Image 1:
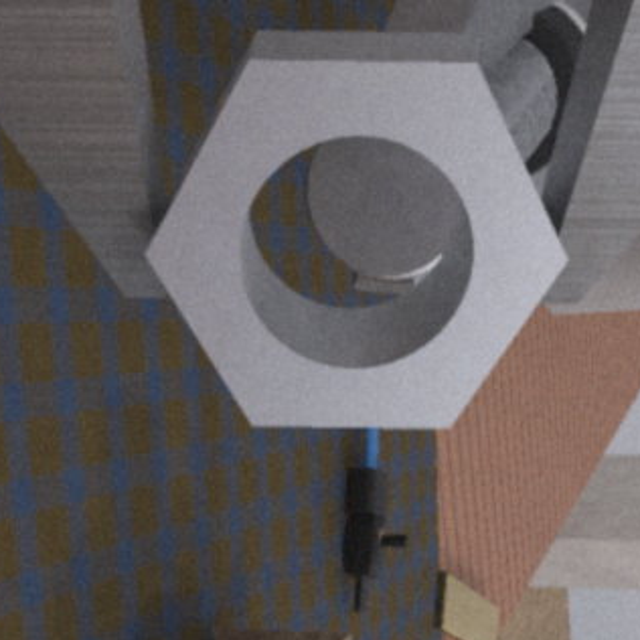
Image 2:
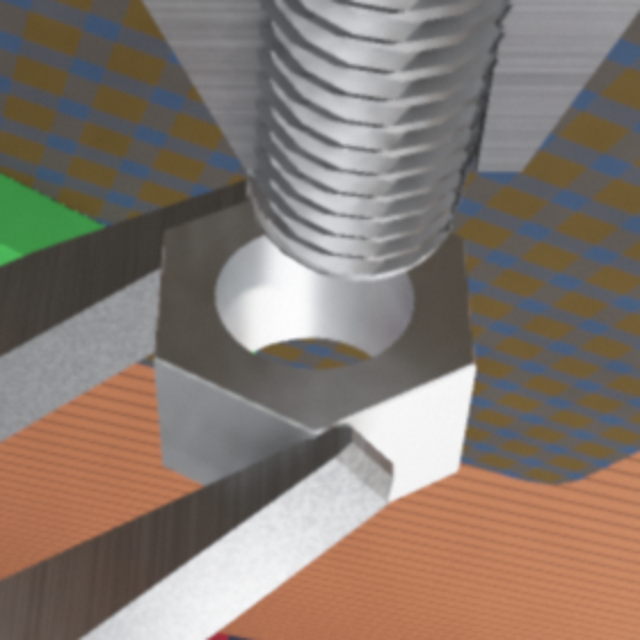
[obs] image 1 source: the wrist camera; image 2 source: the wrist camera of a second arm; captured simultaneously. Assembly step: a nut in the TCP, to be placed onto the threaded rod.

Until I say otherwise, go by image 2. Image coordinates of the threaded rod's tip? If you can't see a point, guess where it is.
(353, 190)
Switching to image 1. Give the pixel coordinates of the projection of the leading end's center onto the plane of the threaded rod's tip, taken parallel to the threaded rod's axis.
(395, 171)
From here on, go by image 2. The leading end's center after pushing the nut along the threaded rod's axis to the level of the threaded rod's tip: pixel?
(325, 199)
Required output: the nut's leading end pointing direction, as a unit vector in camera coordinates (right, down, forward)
[0.04, -0.58, -0.81]
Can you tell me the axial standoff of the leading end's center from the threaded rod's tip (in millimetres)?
21.7 mm
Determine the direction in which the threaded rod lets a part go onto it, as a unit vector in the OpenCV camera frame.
[0.07, -0.32, -0.94]
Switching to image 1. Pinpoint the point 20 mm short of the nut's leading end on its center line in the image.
(356, 256)
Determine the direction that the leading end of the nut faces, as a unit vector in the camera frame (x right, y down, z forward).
[0.02, -0.52, 0.85]
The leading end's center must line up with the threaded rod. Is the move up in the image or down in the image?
Down
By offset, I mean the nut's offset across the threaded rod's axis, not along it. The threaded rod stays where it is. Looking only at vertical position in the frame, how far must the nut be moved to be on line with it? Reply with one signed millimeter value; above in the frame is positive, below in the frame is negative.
-3.1 mm
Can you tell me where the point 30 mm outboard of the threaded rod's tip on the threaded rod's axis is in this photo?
(322, 249)
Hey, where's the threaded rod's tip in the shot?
(385, 194)
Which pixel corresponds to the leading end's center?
(352, 207)
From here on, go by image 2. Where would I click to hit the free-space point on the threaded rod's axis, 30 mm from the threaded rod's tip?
(335, 318)
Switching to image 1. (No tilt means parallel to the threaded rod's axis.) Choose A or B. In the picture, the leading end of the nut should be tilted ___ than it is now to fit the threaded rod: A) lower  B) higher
A
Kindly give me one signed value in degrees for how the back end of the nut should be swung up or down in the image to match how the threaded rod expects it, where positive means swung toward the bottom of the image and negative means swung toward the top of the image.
-2°
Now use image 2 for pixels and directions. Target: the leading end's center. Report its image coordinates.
(315, 295)
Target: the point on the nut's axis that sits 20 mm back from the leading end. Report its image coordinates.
(310, 401)
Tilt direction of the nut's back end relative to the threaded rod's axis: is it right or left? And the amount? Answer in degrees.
Right, 3°
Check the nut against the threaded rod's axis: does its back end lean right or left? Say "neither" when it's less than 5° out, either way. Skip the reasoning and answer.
neither
